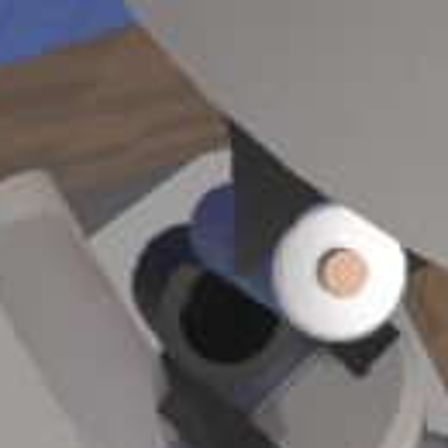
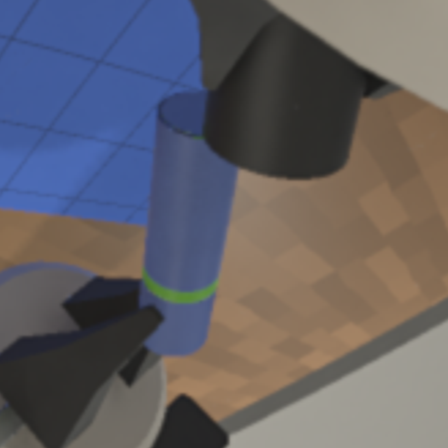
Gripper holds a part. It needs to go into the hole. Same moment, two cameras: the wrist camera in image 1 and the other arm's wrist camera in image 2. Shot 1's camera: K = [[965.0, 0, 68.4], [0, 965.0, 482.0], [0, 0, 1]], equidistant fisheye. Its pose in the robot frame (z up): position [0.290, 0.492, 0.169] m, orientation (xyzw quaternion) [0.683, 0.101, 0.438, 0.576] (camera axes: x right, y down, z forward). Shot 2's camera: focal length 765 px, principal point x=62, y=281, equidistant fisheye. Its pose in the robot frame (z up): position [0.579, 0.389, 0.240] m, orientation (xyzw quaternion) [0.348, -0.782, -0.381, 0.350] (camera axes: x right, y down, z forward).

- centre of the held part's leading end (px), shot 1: x=236, y=229
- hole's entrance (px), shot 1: x=230, y=314
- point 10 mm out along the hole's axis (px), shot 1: x=244, y=326
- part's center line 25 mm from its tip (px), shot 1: x=267, y=241
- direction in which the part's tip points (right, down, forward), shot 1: [-0.04, -0.33, 0.94]
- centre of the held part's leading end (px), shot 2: x=202, y=112
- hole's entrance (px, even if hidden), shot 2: x=276, y=140
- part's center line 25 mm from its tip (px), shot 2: x=189, y=209
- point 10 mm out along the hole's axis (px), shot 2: x=268, y=184
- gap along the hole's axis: 0.8 mm
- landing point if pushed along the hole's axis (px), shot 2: x=202, y=109
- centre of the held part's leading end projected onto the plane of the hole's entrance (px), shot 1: x=234, y=228
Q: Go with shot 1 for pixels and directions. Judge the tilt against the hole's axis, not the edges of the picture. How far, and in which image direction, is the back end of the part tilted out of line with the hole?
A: 4° to the left
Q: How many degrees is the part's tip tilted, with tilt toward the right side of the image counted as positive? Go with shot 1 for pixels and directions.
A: 4°
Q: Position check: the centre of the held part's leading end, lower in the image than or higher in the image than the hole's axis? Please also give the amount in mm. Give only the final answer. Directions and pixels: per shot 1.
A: higher, 17.1 mm
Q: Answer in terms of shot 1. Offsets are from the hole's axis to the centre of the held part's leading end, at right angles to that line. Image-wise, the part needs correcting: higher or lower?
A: Lower
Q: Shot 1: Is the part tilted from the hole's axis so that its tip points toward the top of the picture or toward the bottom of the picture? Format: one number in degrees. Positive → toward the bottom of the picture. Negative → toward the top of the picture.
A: 3
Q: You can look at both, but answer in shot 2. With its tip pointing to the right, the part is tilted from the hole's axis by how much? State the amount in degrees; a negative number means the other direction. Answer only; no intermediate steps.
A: 1
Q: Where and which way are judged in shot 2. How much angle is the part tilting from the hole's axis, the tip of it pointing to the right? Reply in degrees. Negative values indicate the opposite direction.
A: 1
